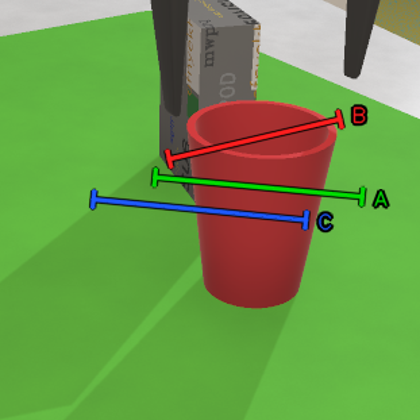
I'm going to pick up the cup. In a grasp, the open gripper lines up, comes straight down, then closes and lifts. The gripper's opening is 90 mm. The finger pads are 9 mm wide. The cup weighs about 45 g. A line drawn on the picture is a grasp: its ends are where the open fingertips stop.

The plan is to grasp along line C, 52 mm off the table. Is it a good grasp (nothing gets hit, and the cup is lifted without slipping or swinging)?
No.
